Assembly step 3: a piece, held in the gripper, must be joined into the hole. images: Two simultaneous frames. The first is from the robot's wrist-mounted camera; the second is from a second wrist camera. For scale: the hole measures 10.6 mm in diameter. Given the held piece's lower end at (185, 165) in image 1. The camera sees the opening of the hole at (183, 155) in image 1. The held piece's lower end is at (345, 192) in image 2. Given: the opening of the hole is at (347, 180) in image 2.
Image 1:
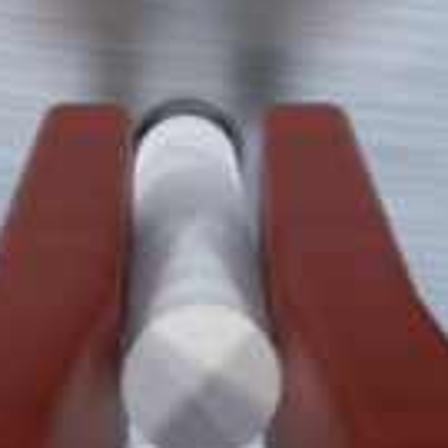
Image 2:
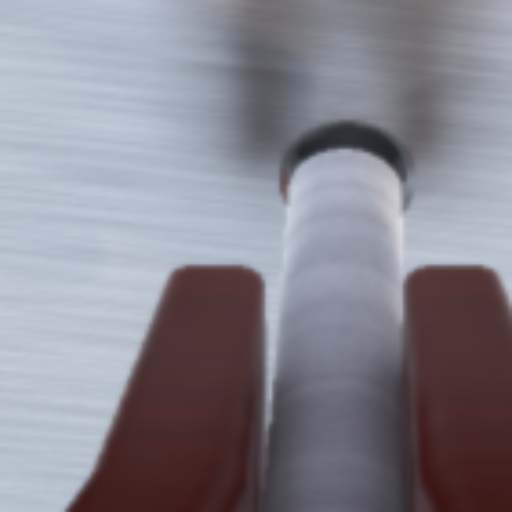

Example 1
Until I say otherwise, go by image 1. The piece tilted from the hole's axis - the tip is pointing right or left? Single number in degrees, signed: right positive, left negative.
-1

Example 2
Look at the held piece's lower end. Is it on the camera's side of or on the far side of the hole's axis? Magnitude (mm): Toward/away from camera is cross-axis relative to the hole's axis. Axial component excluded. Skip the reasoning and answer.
Far side, 0.1 mm

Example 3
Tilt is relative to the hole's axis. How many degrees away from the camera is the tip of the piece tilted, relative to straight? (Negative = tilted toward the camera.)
9°

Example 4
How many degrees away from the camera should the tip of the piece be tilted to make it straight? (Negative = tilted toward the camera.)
-9°
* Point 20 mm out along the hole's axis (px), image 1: (184, 257)
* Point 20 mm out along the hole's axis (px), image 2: (346, 323)
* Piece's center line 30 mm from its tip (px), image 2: (335, 485)
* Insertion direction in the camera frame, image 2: [0.01, -0.40, 0.91]
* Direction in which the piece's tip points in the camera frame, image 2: [0.03, -0.54, 0.84]
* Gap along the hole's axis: 2.1 mm
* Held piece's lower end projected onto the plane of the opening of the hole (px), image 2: (345, 179)
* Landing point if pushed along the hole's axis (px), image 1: (185, 156)
